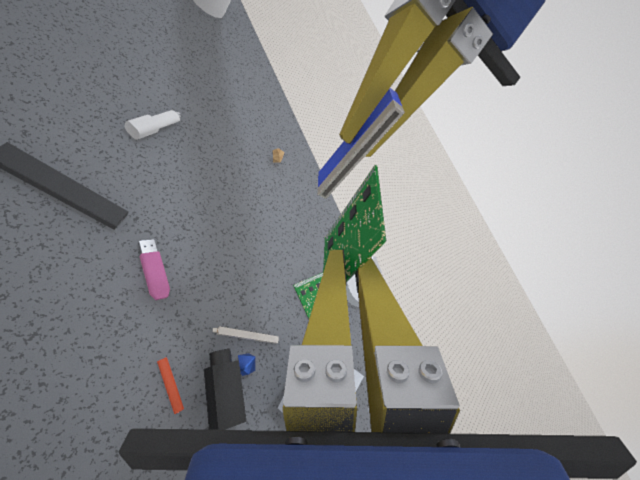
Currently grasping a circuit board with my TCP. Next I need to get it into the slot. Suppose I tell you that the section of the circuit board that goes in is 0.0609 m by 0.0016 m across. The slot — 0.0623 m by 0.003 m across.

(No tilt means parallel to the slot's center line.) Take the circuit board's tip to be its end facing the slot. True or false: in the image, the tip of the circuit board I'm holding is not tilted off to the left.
True
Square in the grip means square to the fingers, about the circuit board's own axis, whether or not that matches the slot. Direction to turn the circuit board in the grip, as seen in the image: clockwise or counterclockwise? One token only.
counterclockwise
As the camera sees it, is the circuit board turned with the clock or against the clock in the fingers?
with
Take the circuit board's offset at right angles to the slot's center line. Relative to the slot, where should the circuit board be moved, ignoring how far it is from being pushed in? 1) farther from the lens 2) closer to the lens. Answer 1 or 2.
2
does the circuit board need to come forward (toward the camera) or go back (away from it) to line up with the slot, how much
forward, 18.6 mm
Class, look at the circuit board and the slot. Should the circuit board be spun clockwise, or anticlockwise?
clockwise
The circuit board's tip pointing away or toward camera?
toward
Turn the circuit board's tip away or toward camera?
away
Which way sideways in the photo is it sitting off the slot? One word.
left
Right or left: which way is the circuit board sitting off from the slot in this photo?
left
